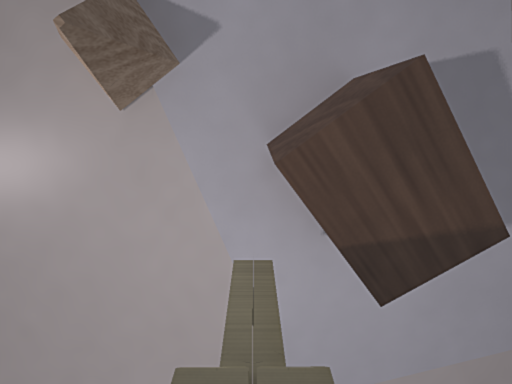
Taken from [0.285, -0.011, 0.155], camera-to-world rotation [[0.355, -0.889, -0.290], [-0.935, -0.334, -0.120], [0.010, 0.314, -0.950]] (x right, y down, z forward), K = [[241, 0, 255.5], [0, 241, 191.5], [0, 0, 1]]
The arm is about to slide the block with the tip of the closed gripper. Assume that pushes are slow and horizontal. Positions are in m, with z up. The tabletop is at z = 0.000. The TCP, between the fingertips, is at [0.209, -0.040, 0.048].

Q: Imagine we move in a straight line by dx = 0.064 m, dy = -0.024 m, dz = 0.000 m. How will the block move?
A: It slides, and turns clockwise by about 30° (seen from above).
